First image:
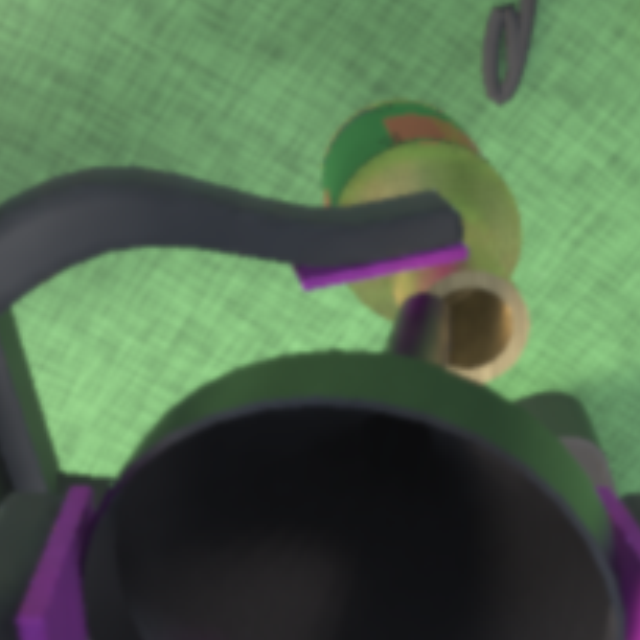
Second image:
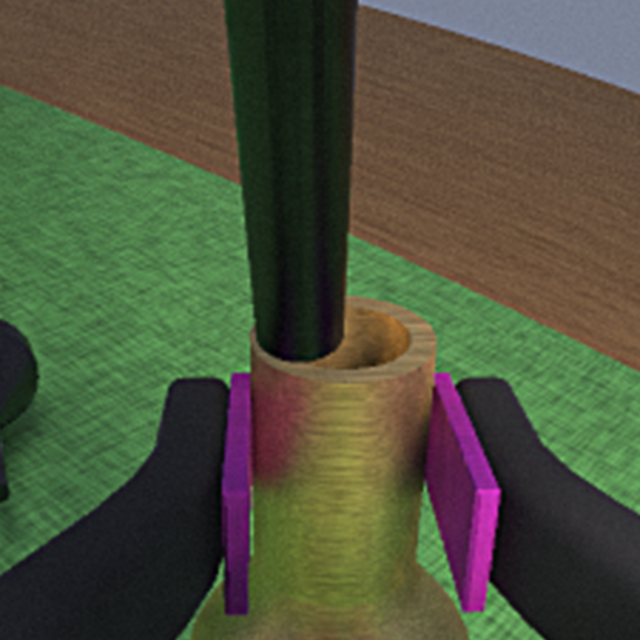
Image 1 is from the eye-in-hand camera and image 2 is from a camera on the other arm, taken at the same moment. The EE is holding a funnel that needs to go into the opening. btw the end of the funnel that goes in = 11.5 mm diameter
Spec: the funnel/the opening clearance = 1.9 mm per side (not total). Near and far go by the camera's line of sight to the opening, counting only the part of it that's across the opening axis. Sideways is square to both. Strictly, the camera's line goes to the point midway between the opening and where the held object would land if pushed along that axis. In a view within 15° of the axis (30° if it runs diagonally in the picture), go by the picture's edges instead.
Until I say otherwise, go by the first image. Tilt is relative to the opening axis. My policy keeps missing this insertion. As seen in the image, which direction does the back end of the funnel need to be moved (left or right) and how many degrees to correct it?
Right, 12 degrees
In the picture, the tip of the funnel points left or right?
right
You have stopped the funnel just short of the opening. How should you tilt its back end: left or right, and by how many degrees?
Right, 12°
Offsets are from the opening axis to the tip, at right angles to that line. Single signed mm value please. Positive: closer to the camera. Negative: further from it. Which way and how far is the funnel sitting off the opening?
6.8
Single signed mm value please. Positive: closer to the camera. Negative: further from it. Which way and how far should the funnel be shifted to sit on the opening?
-6.8
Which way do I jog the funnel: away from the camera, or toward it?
away
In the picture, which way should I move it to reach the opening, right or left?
right
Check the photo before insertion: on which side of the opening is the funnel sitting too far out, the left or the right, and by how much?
The left, 6.2 mm
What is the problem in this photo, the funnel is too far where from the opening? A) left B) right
A
